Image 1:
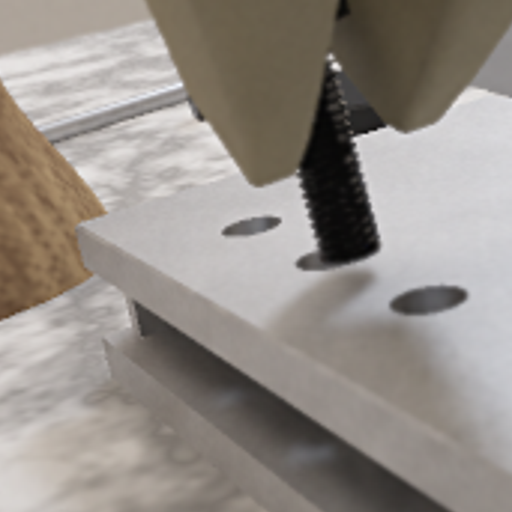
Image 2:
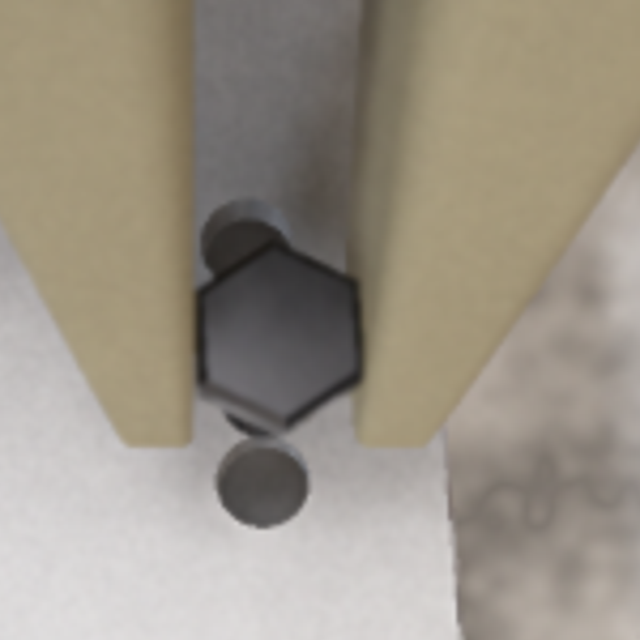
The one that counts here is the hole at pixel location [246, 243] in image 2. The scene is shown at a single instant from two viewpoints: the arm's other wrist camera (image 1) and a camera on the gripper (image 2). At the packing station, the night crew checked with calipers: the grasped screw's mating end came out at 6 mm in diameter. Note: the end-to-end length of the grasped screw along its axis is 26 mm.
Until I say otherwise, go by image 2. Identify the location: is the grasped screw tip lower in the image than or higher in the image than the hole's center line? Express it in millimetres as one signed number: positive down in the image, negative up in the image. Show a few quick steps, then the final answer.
Tip at (262,396), hole at (246,243)
Gap along the axis ≈ 1.7 mm
Pushed straight in, it lands at (263,401)
Its miss has a component of 158.8 px down in the image
Scale that way ≈ 13.92 px/mm
Offset = 158.8 / 13.92 = 11.4 mm
Answer: 11.4
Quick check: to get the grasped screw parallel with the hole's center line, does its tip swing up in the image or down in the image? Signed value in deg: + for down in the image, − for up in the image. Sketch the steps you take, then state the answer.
Tip at (262,396)
20 mm back along its center line: (275,349)
If it were straight, that would be at (253,335)
The difference has a component of 14.4 px down in the image
At about 16.83 px/mm, that's 14.4 / 16.83 = 0.9 mm
Its tail end leans asin(0.9 / 20) = 3° that way, so its tip points up in the image
Answer: 3
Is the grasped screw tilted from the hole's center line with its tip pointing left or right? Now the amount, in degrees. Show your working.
Tip at (262,396)
20 mm back along its center line: (275,349)
If it were straight, that would be at (253,335)
The difference has a component of 21.6 px right
At about 17.21 px/mm, that's 21.6 / 17.21 = 1.3 mm
Its tail end leans asin(1.3 / 20) = 4° that way, so its tip points left
Answer: Left, 4°
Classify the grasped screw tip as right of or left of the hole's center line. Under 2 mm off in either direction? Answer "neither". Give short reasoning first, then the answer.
Tip at (262,396), hole at (246,243)
Gap along the axis ≈ 1.7 mm
Pushed straight in, it lands at (263,401)
Its miss has a component of 15.3 px right
Scale that way ≈ 14.24 px/mm
Offset = 15.3 / 14.24 = 1.1 mm
Answer: neither
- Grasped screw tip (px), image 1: (351,254)
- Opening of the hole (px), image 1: (428,299)
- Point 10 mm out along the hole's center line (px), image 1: (408,185)
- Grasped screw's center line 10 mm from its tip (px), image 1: (323,150)
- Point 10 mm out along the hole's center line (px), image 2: (240,202)
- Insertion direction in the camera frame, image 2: [0.11, 0.12, 0.99]
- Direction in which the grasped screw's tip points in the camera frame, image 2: [0.05, 0.08, 1.00]
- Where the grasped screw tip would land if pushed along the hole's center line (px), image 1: (355,272)
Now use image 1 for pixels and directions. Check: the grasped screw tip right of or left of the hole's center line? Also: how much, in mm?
Left, 5.8 mm
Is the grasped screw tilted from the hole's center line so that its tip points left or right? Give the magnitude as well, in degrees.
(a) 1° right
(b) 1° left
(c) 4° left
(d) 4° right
d
